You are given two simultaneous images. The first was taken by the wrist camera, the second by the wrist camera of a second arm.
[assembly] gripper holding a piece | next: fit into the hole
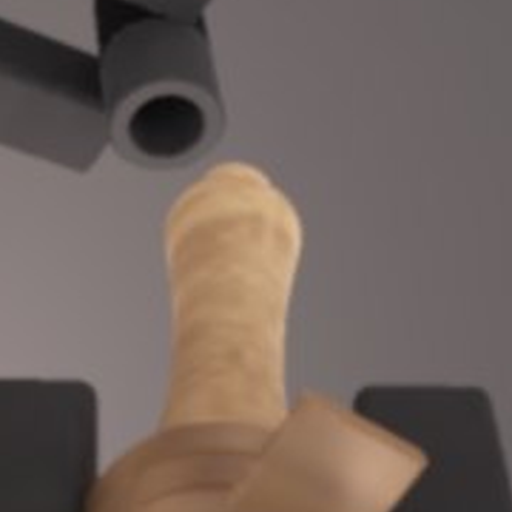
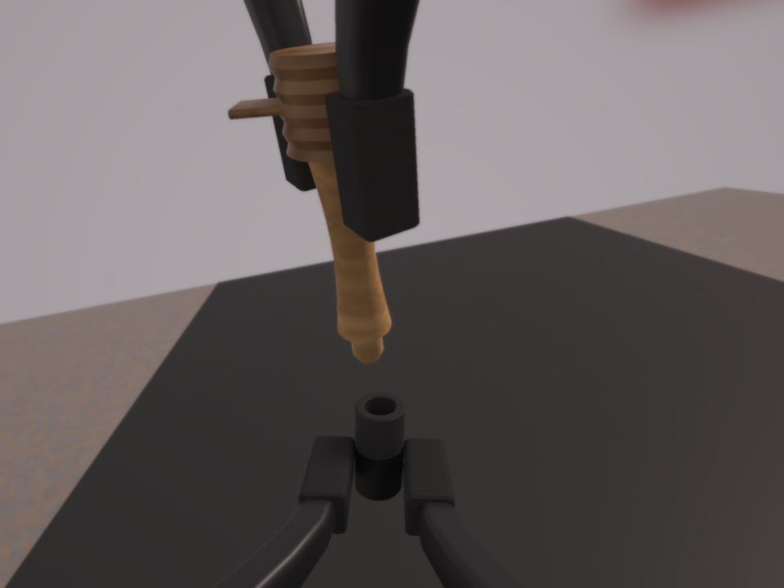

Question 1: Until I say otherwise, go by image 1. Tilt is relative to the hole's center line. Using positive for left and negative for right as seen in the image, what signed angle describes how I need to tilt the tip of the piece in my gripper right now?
7°

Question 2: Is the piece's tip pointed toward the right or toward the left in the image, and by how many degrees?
Toward the right, 7°

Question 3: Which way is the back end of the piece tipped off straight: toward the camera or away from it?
The back end is tipped toward the camera.

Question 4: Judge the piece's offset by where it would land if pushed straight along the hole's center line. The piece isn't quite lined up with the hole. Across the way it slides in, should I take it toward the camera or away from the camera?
toward

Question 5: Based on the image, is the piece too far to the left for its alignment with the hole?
No

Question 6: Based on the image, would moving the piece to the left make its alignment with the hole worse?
No
